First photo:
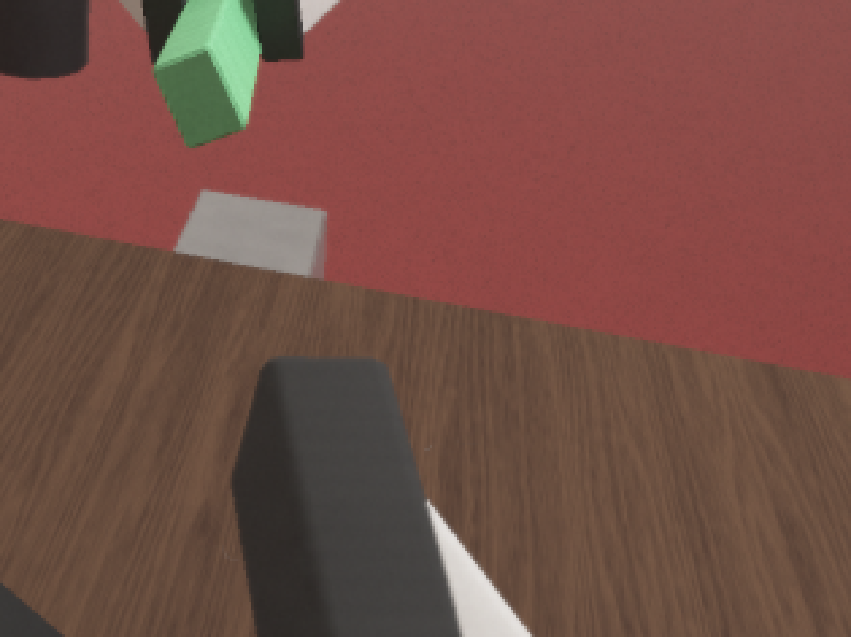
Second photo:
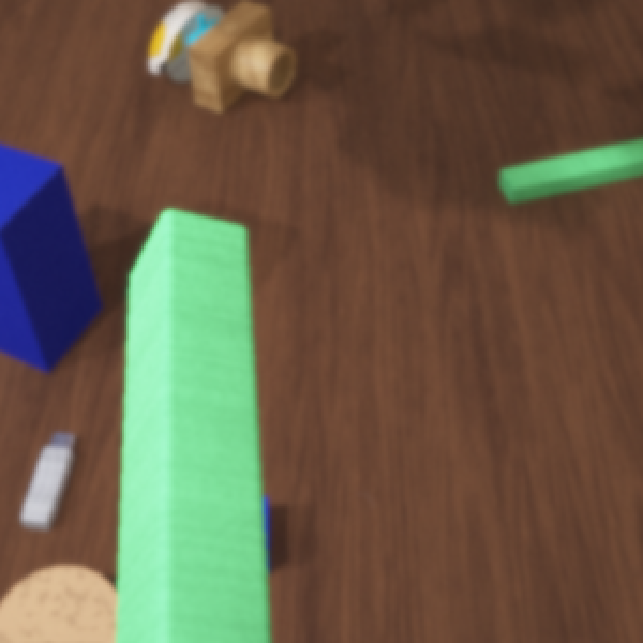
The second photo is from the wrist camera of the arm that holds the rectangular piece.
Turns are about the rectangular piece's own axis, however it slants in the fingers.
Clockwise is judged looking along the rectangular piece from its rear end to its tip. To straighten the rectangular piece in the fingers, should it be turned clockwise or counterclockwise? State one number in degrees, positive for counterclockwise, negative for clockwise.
+18
